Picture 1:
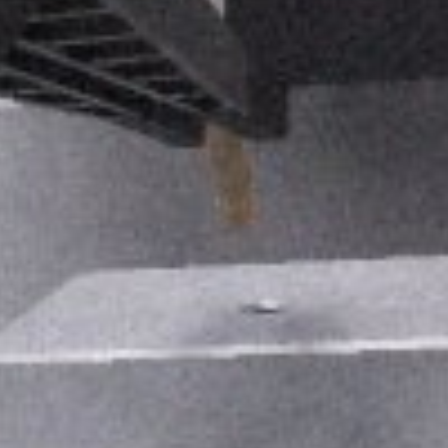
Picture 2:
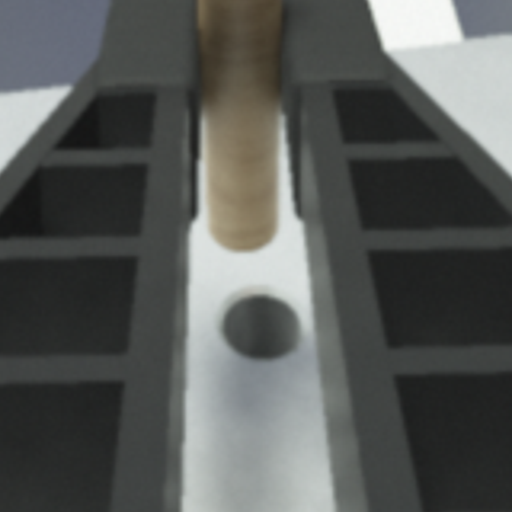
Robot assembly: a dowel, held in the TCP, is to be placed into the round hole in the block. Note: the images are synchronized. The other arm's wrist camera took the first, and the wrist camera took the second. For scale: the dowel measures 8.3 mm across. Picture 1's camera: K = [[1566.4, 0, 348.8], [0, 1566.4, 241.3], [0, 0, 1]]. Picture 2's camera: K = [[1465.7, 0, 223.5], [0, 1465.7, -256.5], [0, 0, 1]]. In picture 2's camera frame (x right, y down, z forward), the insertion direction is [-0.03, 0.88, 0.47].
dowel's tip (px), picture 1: (239, 224)
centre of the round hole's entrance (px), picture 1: (264, 308)
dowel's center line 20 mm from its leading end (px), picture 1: (222, 132)
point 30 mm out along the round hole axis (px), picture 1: (251, 169)
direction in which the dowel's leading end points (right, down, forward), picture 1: [0.16, 0.94, 0.29]
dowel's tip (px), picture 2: (243, 221)
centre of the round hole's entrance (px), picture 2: (262, 322)
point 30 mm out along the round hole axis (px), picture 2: (273, 131)
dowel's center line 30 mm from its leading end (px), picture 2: (240, 33)
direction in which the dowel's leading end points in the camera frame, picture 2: [0.02, 0.82, 0.58]
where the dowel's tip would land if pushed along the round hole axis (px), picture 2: (237, 335)
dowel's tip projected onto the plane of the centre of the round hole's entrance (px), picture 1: (247, 310)
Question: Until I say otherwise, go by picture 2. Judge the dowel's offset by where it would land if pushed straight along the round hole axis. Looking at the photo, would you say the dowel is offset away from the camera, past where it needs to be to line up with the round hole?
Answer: No
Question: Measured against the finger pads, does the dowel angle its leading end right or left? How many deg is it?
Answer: 0 degrees
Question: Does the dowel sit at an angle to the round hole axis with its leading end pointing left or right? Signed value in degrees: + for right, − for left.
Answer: 2
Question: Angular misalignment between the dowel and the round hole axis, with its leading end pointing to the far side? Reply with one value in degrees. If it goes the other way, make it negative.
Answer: 7
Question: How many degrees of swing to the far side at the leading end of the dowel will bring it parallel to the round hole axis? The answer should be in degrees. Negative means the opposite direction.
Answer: -7
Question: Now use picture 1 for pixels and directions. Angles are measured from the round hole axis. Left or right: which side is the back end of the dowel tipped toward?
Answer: Left
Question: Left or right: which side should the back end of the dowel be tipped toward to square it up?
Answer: Right
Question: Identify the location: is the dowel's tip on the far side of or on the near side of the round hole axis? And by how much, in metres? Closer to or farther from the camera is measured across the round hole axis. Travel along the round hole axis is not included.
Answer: near side, 0.001 m
